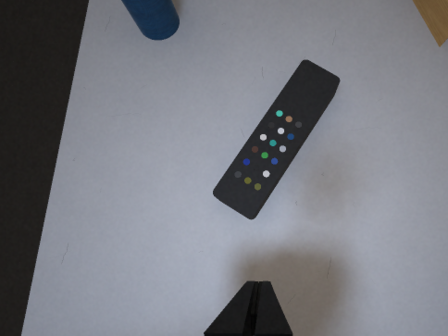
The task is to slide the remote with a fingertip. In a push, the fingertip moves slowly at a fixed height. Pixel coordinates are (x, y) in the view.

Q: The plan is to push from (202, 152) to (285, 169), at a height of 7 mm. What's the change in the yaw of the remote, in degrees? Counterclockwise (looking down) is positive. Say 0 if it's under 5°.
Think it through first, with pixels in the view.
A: In the view, it goes mostly right.
The center of mass is at (278, 138).
The push's line passes below the center of mass.
Pushing right, below the center of mass, turns it counterclockwise.
Answer: 38
